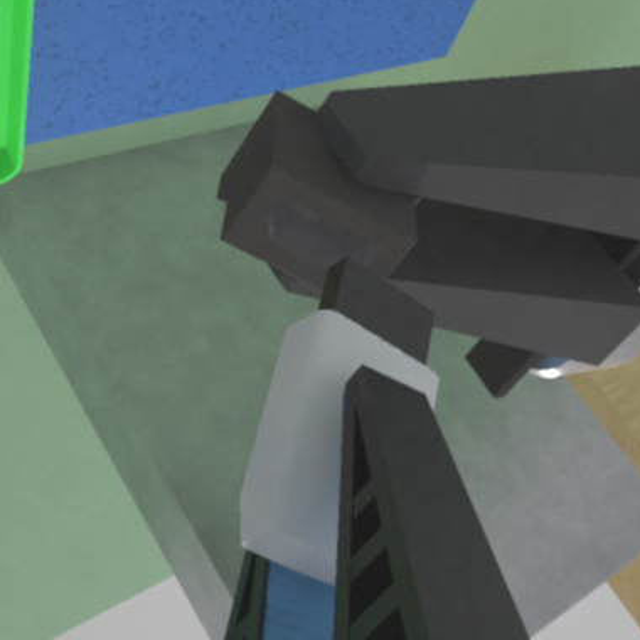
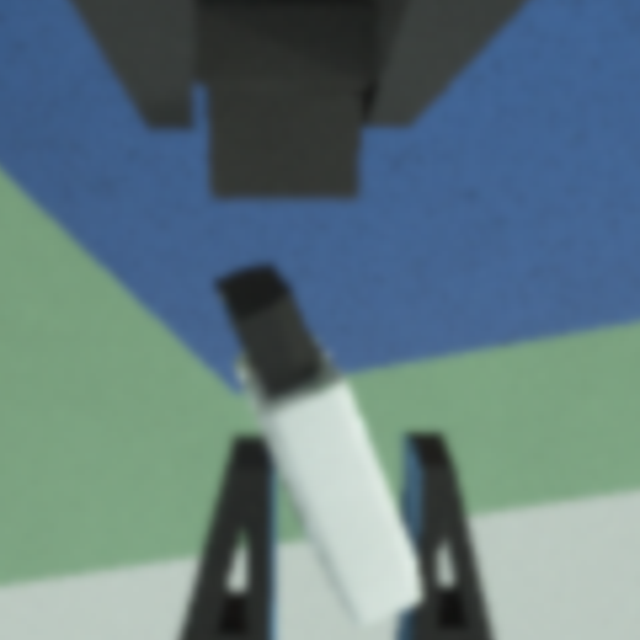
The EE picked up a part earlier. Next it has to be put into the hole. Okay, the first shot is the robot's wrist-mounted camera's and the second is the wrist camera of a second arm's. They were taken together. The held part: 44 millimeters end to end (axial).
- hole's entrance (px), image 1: (319, 241)
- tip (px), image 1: (376, 292)
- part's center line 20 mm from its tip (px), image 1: (352, 405)
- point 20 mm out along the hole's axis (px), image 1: (315, 317)
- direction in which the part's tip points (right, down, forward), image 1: [0.16, -0.77, 0.62]
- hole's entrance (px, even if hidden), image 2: (278, 172)
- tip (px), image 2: (252, 286)
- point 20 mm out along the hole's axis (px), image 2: (277, 325)
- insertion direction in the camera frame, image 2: [0.00, -0.93, -0.37]
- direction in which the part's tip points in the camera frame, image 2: [-0.35, -0.86, -0.36]
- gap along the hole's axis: 11.9 mm
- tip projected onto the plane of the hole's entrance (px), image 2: (252, 190)
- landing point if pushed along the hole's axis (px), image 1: (374, 249)
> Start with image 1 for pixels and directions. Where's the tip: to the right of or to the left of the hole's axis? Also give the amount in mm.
right, 9.2 mm
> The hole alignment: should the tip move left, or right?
left
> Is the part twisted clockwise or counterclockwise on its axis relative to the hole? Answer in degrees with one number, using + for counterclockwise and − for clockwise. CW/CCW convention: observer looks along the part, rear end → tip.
-8
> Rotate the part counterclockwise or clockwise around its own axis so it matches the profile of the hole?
counterclockwise
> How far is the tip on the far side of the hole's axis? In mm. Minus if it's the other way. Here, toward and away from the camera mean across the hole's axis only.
1.5
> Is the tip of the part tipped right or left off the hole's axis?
right
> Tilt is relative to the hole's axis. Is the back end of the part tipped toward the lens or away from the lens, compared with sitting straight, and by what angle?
Away from the lens, 18°
